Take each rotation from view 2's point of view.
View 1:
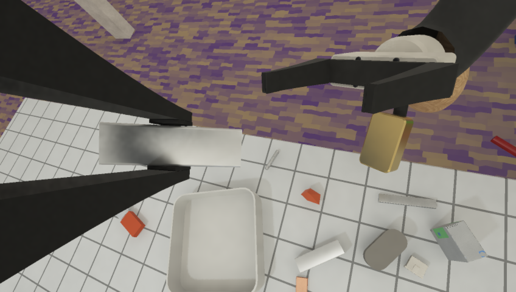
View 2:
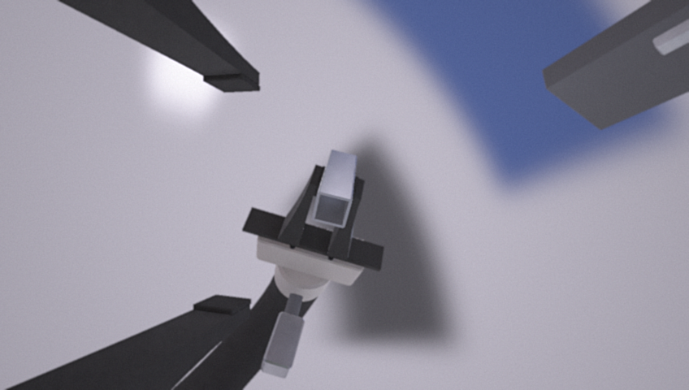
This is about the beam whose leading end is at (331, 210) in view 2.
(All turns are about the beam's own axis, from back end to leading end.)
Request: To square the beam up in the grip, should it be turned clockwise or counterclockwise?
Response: clockwise
